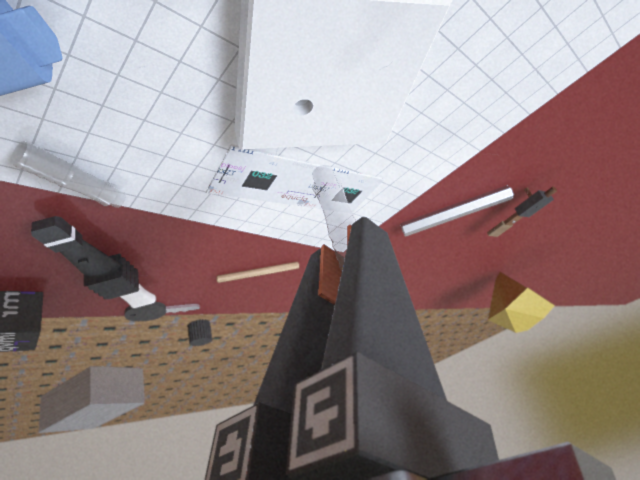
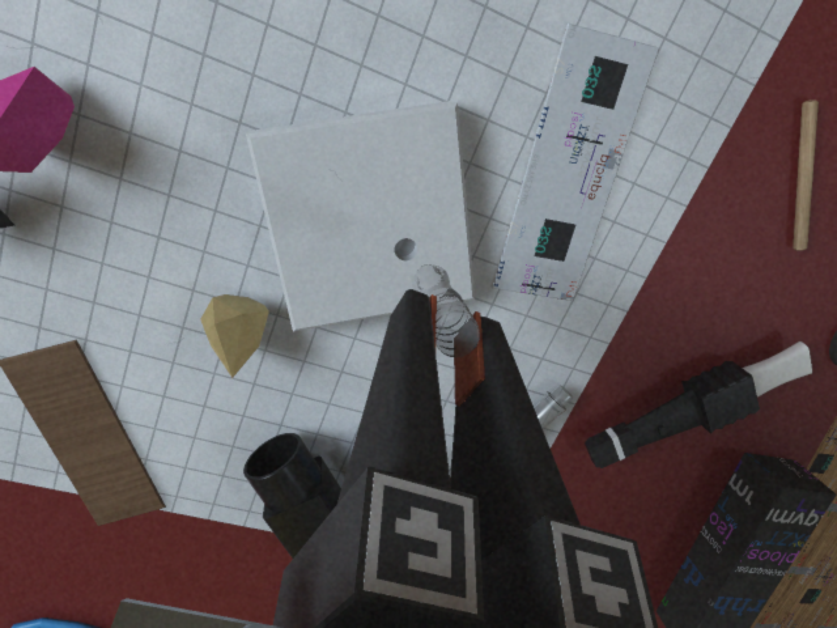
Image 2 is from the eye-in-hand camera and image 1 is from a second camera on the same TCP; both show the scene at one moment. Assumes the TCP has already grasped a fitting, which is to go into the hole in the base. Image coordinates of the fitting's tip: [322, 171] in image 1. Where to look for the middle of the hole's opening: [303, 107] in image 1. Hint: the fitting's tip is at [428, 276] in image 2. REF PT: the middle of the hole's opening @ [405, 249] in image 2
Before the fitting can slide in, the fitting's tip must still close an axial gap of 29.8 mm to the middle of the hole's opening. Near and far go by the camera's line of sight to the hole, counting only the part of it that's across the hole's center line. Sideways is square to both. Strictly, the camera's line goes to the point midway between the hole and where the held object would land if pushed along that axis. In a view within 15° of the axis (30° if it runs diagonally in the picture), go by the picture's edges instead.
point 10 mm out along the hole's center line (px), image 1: [309, 126]
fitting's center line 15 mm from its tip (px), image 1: [334, 205]
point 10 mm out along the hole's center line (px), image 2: [409, 258]
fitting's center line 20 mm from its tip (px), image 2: [439, 300]
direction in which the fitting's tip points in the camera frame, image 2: [-0.12, -0.37, 0.92]
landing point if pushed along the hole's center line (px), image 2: [413, 247]
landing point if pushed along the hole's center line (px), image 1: [302, 112]
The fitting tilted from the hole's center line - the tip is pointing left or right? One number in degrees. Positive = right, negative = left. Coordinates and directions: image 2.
0.3
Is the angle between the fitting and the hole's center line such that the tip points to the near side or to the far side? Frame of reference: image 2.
far side
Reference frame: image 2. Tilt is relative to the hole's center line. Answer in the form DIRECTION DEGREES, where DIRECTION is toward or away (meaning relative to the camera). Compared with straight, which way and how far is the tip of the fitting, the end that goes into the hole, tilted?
away 1.7
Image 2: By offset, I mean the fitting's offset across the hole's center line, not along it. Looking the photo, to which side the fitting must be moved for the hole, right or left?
Left
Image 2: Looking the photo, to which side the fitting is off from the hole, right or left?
Right
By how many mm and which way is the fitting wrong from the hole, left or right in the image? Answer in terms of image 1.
0.8 mm left
